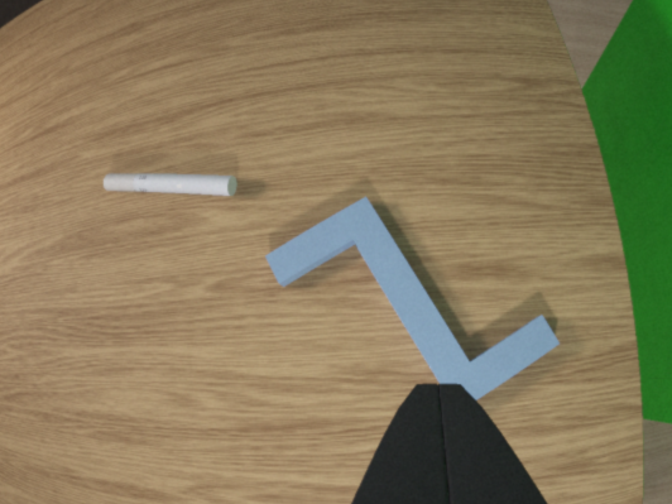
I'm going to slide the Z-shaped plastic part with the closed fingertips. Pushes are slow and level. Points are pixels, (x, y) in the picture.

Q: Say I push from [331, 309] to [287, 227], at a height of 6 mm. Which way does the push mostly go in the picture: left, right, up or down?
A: up

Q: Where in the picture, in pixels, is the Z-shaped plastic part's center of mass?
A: [409, 300]

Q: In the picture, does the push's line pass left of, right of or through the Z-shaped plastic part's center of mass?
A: Left of it

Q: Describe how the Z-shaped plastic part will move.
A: It slides, and turns clockwise by about 10° (seen from above).
